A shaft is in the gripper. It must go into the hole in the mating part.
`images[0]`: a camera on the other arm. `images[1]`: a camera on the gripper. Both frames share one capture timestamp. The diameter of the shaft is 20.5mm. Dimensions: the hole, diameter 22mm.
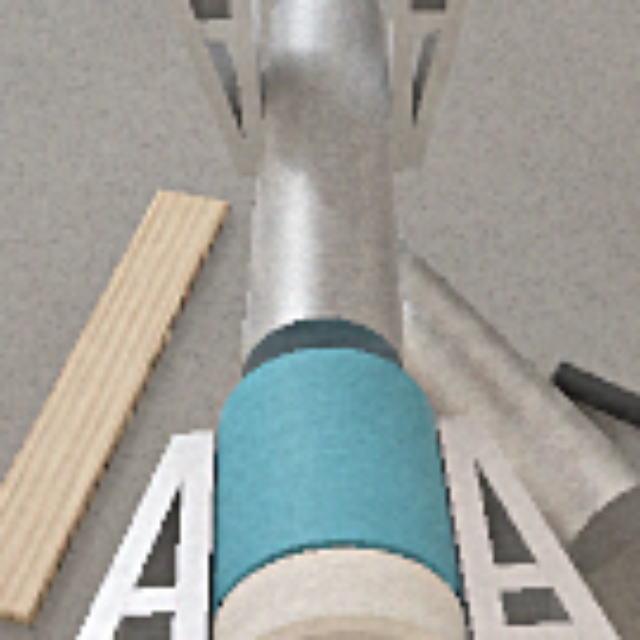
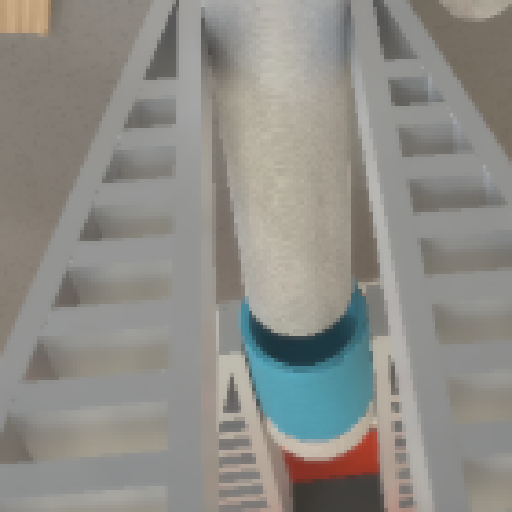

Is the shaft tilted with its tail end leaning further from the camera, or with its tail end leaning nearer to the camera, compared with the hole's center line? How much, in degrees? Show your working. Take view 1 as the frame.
Tip at [323, 384]
50 mm back along its center line: [326, 171]
If it were straight, that would be at [310, 172]
The difference has a component of 0.1 px nearer to the camera
At about 5.91 px/mm, that's 0.1 / 5.91 = 0.0 mm
Its tail end leans asin(0.0 / 50) = 0° that way
So: 0°
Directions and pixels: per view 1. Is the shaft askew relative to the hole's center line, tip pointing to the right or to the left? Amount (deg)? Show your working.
Tip at [323, 384]
50 mm back along its center line: [326, 171]
If it were straight, that would be at [310, 172]
The difference has a component of 15.9 px to the right
At about 6.65 px/mm, that's 15.9 / 6.65 = 2.4 mm
Its tail end leans asin(2.4 / 50) = 3° that way, so its tip points to the left
So: left, 3°
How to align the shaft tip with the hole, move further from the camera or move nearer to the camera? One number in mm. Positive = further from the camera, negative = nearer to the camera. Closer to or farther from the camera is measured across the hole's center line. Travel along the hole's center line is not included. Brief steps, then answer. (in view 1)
View 1: tip at [323, 384], hole at [326, 431]
View 2: tip at [298, 286], hole at [303, 313]
Let g be the gap along the axis, d the offset away from view 1's camera, and s the offset to the right in view 1
s ≈ 0.0 mm
In view 1 it looks 5.7 mm out along the axis: 0.66 g - 0.75 d = 5.7
In view 2 it looks 4.9 mm out along the axis: 0.49 g + 0.87 d - 0.07 s = 4.9
Solving: g = 9.2 mm, d = 0.5 mm
So: -0.5
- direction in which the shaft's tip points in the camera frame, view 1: [0.00, 0.68, -0.73]
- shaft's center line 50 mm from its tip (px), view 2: [284, 119]
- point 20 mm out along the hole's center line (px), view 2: [293, 257]
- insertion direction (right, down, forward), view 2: [0.10, 0.72, 0.69]
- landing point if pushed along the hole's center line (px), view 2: [303, 311]
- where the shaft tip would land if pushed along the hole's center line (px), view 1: [326, 434]
